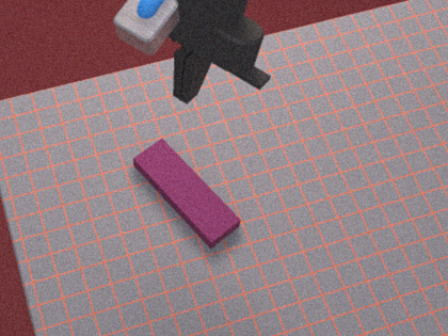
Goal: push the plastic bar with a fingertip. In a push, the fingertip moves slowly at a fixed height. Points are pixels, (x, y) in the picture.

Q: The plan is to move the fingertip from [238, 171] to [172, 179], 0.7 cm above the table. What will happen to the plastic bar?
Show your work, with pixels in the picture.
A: In the picture, it goes mostly left.
The center of mass is at [185, 192].
The push's line passes above the center of mass.
Pushing left, above the center of mass, turns it counterclockwise.
Answer: It slides, and turns counterclockwise by about 25° (seen from above).
